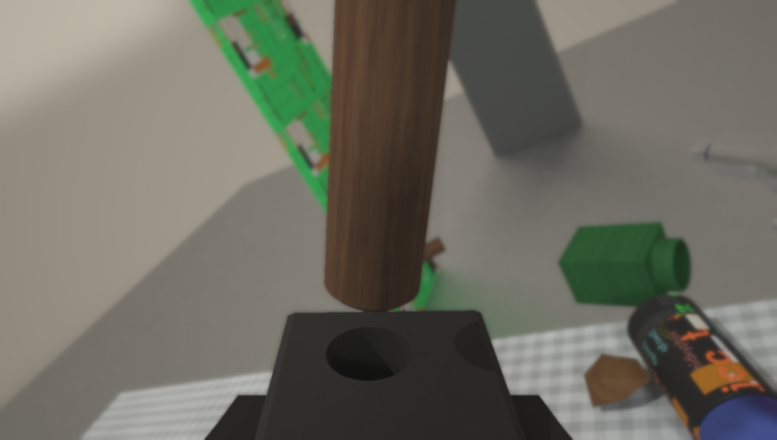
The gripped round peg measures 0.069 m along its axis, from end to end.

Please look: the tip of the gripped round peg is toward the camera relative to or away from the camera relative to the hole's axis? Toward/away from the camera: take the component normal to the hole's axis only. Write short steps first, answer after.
Tip at (371, 288), hole at (368, 351)
Gap along the axis ≈ 15.0 mm
Pushed straight in, it lands at (372, 372)
Its miss has a component of 21.1 px toward the camera
Scale that way ≈ 4.03 px/mm
Offset = 21.1 / 4.03 = 5.2 mm
Final answer: toward
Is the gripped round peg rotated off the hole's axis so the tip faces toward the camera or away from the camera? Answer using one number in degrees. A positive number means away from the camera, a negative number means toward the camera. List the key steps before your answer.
Tip at (371, 288)
30 mm back along its center line: (389, 73)
If it were straight, that would be at (369, 71)
The difference has a component of 0.9 px toward the camera
At about 1.07 px/mm, that's 0.9 / 1.07 = 0.8 mm
Its tail end leans asin(0.8 / 30) = 2° that way, so its tip points away from the camera
Final answer: 2
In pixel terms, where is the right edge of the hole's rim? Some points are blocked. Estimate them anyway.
(411, 351)
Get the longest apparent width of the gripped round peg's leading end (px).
82
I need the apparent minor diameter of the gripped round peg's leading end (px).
44
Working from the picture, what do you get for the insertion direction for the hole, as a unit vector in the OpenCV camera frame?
[0.00, 0.92, 0.39]
